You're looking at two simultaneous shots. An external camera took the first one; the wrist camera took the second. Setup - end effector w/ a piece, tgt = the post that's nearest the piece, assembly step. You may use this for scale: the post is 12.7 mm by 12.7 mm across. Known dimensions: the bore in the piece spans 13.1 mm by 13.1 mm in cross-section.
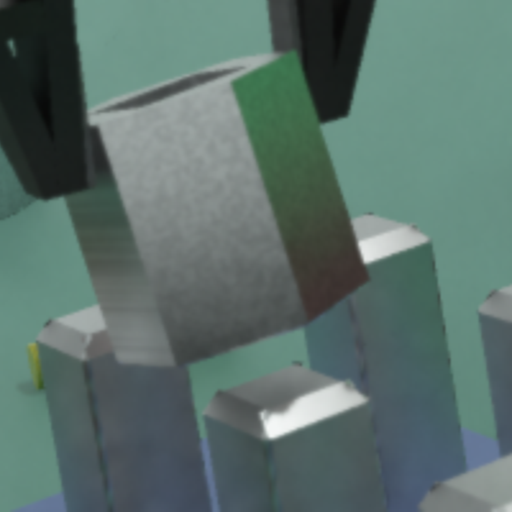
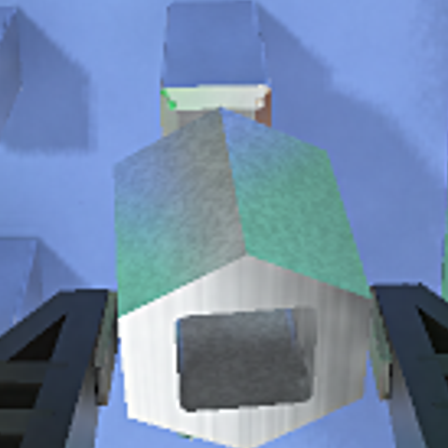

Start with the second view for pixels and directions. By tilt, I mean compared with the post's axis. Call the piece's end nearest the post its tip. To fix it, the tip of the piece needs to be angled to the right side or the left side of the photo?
It needs to be angled to the right side.

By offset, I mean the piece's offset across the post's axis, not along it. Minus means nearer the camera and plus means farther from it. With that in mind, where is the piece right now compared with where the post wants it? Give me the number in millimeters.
+5 mm

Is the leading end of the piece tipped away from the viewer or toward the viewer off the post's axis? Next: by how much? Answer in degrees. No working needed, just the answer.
10° toward

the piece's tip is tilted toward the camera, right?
yes

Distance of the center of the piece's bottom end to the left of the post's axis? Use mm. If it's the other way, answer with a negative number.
0

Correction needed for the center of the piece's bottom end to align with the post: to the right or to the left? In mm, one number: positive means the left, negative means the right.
0
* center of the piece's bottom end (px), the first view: (244, 324)
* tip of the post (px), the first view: (282, 386)
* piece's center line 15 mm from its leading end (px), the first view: (198, 182)
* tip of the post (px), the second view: (216, 144)
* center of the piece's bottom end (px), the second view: (221, 205)
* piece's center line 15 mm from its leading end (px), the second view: (235, 294)
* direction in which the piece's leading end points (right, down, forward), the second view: [-0.11, -0.46, 0.88]
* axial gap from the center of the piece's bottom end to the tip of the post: 6 mm
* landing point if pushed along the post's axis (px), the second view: (220, 183)
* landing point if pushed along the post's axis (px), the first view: (253, 376)

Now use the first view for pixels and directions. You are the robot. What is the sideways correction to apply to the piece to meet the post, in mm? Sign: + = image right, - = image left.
+3 mm

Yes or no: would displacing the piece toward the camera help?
Yes

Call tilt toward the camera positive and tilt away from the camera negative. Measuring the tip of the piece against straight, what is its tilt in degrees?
+7°

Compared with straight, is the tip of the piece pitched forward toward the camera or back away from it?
The tip is pitched forward toward the camera.
